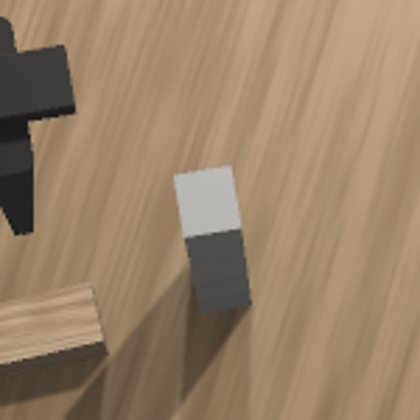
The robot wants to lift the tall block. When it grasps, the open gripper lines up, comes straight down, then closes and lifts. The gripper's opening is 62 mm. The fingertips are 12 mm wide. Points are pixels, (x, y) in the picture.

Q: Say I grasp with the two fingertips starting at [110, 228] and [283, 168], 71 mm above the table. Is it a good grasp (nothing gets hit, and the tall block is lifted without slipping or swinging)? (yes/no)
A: yes
